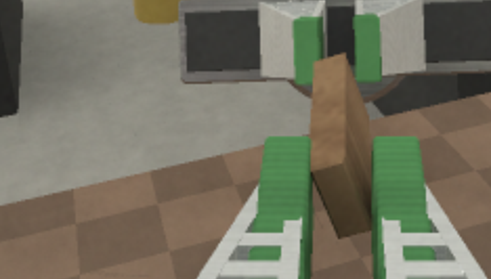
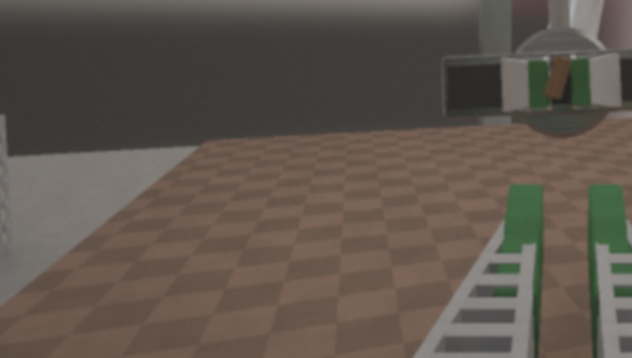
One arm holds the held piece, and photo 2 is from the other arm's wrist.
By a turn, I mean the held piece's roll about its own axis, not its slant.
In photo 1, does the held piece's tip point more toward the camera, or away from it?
away
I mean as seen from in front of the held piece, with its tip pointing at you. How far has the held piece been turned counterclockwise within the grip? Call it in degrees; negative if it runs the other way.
-19
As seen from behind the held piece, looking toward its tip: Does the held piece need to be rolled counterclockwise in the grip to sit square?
no
